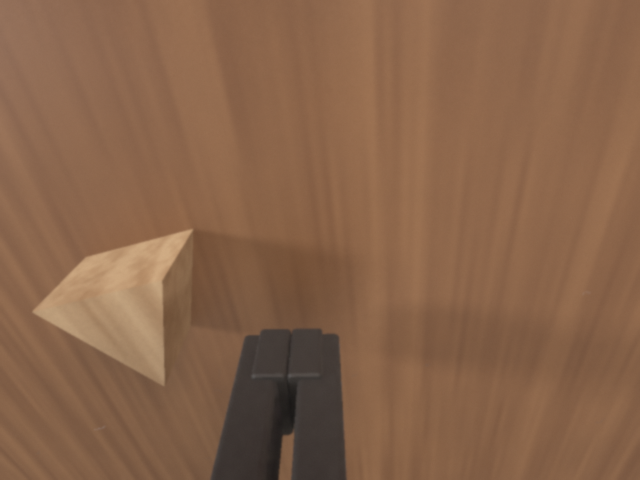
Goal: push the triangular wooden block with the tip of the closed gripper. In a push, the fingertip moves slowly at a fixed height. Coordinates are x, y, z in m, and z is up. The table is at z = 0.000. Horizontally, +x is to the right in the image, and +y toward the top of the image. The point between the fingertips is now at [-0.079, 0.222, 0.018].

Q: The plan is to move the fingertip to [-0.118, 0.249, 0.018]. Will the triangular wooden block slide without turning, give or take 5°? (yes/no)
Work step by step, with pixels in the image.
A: The push goes from [294, 358] to [127, 280].
In the image, it goes mostly left.
The center of mass is at [141, 299]. Projected to the push's height, it's at [130, 315].
The push's line passes above the center of mass.
Pushing left, above the center of mass, turns it counterclockwise.
Answer: no
